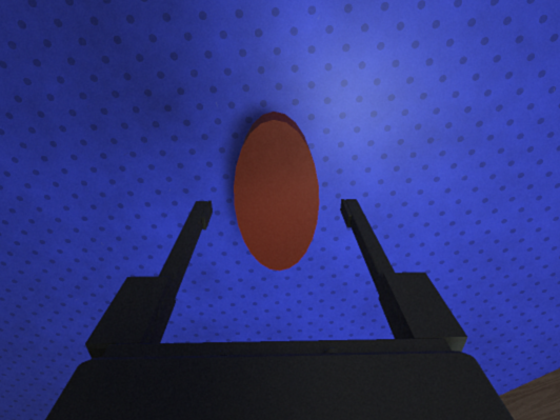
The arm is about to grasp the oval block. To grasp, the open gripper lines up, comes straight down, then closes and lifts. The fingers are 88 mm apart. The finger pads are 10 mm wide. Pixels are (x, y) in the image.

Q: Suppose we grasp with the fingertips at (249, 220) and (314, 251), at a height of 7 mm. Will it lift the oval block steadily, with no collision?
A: No.
